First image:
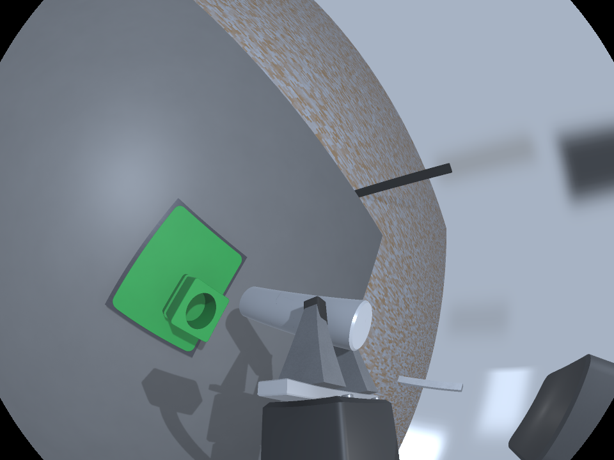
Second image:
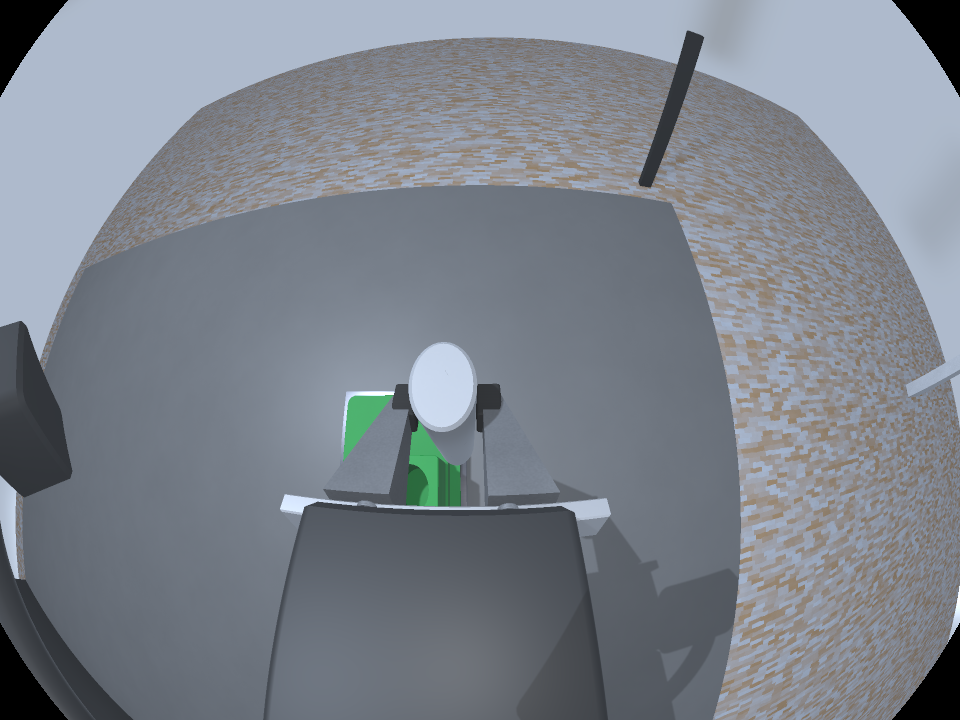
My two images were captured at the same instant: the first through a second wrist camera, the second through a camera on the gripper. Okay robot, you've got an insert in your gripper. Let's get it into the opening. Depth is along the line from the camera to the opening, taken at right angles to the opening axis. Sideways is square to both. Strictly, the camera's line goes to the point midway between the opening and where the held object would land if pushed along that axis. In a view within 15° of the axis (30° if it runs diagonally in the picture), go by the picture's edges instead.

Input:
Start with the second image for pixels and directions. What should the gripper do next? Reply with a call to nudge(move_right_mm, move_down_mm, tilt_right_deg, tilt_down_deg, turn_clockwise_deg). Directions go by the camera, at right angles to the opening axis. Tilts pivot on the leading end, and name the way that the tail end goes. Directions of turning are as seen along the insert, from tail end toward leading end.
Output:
nudge(-30.7, 29.8, -4, 0, 0)
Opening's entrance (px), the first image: [201, 311]
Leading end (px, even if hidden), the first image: [250, 301]
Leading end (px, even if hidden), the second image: [456, 442]
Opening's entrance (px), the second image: [409, 489]
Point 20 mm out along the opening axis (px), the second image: [401, 488]
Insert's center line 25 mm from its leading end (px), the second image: [454, 434]
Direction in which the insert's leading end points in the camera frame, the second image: [-0.03, 0.39, 0.92]
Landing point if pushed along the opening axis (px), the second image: [458, 444]
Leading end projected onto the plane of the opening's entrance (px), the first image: [244, 300]
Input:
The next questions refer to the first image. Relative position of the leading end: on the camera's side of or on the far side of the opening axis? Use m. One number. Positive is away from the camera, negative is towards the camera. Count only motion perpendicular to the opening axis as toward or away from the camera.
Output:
0.0356
